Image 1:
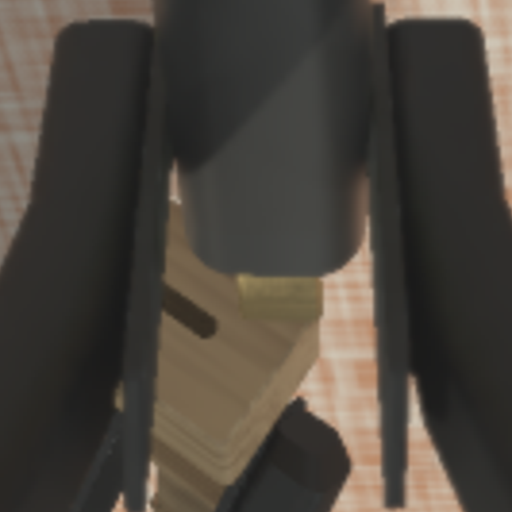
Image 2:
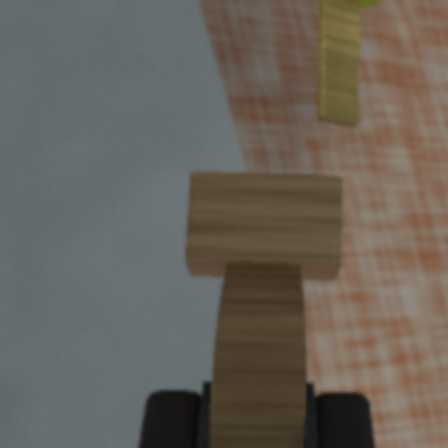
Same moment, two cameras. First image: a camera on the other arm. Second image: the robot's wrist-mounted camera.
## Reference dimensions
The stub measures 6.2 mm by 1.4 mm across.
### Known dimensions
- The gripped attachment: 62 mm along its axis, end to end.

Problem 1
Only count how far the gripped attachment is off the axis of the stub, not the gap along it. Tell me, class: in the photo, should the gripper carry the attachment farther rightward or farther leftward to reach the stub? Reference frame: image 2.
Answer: It should carry it farther rightward.
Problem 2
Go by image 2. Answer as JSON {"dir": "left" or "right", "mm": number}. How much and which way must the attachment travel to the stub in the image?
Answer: {"dir": "right", "mm": 8.6}
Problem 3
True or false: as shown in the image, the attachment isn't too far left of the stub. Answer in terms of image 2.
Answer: False
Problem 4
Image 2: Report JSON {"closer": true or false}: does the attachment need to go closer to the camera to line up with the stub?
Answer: {"closer": false}
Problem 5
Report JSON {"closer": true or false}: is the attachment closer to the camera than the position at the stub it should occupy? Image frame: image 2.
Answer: {"closer": true}
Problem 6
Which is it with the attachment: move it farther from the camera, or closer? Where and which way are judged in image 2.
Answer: Move it farther from the camera, 2.1 mm.
